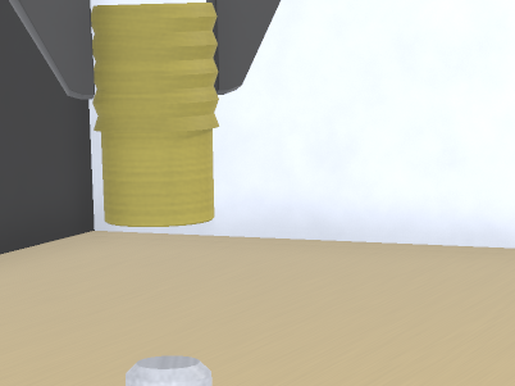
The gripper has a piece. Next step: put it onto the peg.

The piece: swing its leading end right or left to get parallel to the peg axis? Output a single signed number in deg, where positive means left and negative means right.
0.0

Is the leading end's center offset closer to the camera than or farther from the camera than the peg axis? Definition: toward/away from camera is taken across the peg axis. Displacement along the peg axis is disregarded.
Farther

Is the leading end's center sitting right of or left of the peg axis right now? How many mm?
1 mm left

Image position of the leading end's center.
[159, 220]

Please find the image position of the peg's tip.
[168, 362]

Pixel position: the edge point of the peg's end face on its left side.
[136, 363]

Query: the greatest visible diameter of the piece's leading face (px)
110

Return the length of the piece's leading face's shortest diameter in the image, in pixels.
14

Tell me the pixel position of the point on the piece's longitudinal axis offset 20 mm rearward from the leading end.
[155, 102]

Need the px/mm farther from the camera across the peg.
1.2

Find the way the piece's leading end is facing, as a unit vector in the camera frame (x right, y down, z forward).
[0.03, 0.96, 0.27]

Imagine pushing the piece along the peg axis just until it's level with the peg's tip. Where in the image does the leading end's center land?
[163, 357]
